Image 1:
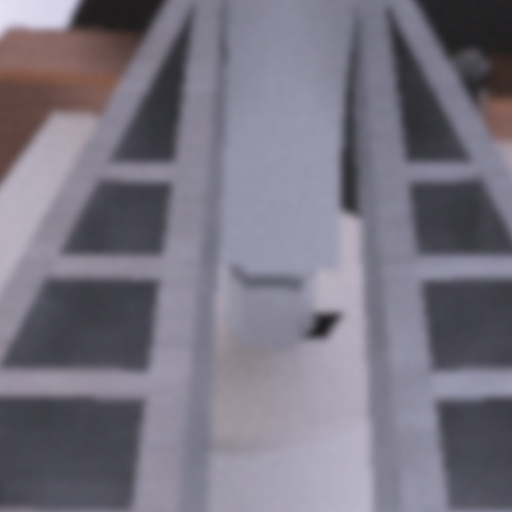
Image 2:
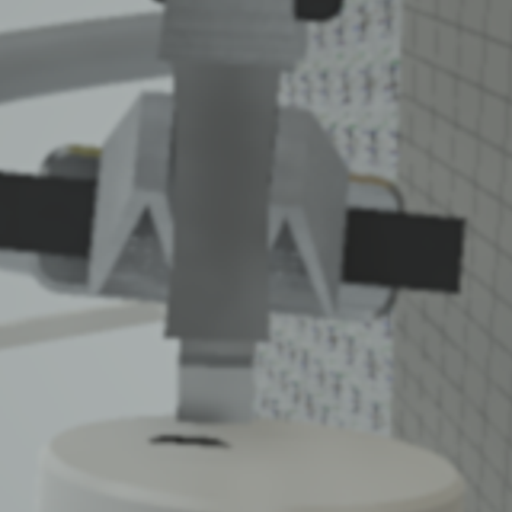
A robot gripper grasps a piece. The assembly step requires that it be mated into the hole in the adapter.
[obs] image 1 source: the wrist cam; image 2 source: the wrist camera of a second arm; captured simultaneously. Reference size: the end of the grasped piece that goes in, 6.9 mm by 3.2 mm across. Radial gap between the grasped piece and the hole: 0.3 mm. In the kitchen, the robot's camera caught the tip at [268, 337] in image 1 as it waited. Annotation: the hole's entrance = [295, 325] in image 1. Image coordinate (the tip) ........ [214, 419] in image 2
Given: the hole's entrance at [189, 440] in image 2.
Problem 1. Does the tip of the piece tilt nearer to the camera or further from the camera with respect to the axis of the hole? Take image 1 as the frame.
Nearer
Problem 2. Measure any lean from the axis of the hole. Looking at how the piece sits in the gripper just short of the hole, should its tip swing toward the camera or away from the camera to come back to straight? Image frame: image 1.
Its tip should swing 5° away from the camera.
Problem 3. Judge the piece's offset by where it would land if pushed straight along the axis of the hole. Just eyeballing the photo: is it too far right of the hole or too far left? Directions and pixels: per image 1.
It's too far left.
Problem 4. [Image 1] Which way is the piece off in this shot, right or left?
It's off to the left.
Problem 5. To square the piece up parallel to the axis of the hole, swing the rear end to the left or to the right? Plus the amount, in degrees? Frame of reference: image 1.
2 degrees left
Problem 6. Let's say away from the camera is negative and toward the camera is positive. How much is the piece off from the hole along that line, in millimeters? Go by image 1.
+3.6 mm
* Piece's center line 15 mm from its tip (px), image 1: [279, 161]
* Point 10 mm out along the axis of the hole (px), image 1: [298, 218]
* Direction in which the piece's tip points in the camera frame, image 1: [-0.06, 0.94, 0.35]
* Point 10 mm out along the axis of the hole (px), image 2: [198, 327]
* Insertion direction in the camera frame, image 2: [-0.08, 1.00, 0.00]
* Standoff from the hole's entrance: 1.4 mm
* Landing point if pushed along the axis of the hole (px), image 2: [213, 434]
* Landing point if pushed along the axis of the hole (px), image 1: [268, 351]
